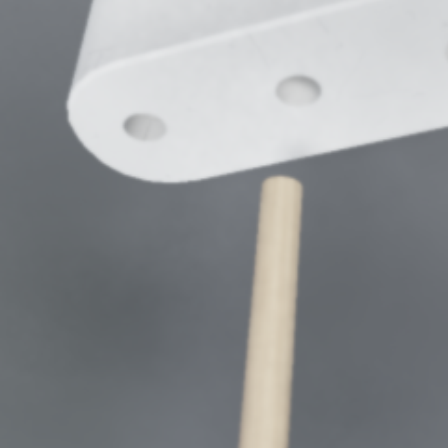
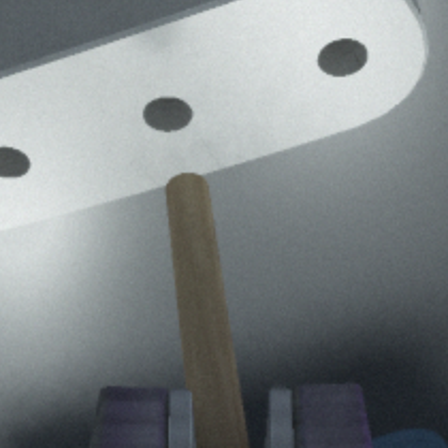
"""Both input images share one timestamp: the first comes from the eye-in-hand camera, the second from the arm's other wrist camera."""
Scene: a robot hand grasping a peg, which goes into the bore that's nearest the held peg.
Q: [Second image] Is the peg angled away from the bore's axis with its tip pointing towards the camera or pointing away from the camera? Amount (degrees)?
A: 8 degrees away
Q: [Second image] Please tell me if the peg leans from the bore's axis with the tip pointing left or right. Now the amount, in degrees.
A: 3 degrees left
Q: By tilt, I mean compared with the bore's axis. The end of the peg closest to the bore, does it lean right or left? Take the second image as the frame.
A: It leans left.
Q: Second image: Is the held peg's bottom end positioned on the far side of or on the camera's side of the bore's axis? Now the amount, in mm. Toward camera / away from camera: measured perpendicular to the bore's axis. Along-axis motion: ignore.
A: 2.0 mm to the camera's side
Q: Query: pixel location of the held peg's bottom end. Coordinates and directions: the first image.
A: (282, 186)
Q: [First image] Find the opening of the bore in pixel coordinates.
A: (298, 91)
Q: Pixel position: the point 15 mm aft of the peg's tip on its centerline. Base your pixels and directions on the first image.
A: (273, 312)
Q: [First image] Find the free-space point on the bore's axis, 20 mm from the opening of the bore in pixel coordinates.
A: (300, 225)
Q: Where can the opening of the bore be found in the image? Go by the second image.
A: (167, 114)
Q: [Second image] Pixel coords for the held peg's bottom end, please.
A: (187, 188)
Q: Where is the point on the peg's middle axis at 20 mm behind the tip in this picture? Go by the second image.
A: (204, 326)
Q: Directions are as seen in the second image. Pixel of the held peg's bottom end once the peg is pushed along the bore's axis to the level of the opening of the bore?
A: (184, 102)
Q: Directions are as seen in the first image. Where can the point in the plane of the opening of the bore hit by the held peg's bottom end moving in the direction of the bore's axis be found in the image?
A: (282, 101)
